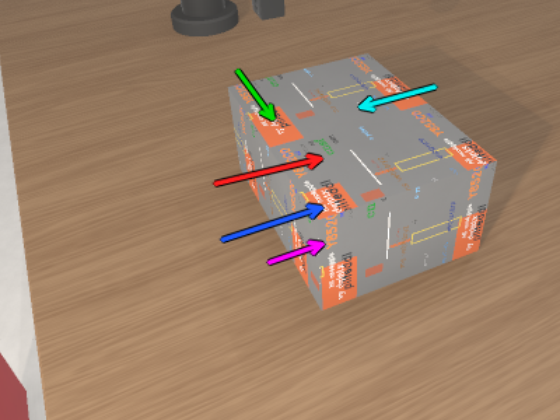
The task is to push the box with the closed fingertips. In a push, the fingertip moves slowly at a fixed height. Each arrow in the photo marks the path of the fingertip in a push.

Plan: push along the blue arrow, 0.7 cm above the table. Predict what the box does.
It slides along with almost no turn.
